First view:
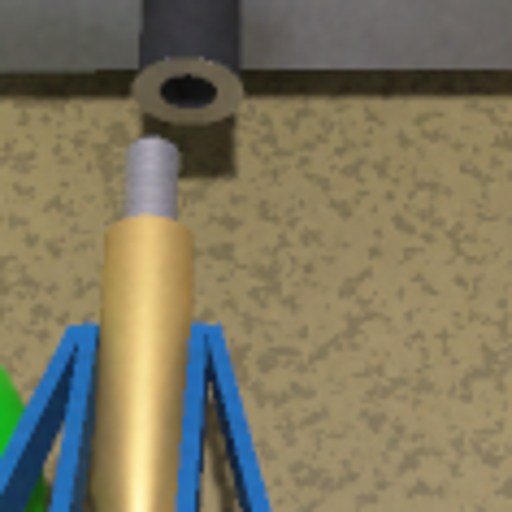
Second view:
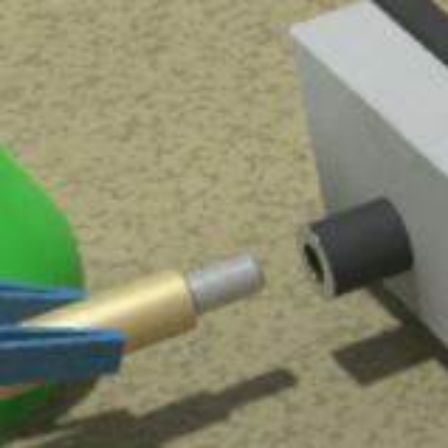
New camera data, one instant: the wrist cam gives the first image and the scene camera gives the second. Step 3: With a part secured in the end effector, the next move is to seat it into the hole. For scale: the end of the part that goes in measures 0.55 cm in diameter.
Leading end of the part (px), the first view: (152,147)
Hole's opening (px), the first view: (188,91)
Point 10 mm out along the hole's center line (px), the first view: (184,172)
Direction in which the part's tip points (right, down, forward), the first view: [-0.03, -0.83, 0.55]
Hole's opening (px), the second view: (314,263)
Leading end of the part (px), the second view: (258,271)
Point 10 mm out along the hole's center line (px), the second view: (246,288)
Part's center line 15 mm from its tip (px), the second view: (154,309)
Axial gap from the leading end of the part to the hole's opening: 7 mm
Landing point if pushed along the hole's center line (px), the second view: (304,254)
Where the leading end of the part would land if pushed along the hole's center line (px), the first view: (155,93)
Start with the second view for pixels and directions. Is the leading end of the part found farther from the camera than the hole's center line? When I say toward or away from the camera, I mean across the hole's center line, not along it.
Yes
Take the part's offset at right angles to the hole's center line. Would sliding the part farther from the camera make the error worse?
Yes
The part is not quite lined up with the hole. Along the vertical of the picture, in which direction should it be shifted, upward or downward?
Downward
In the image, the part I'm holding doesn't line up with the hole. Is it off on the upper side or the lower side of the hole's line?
upper
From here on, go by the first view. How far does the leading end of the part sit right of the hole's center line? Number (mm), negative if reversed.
-3
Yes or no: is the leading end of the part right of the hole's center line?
No
